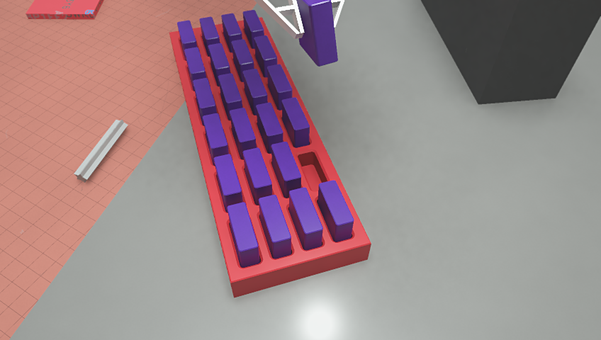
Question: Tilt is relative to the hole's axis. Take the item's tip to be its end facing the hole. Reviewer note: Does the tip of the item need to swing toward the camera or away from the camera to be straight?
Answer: The tip needs to swing 11° away from the camera.

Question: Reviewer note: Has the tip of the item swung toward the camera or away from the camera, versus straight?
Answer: The tip has swung 11° toward the camera.

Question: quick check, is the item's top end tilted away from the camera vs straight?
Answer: yes

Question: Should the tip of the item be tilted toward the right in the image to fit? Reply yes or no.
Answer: no

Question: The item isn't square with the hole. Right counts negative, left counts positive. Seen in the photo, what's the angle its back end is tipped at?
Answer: 10°
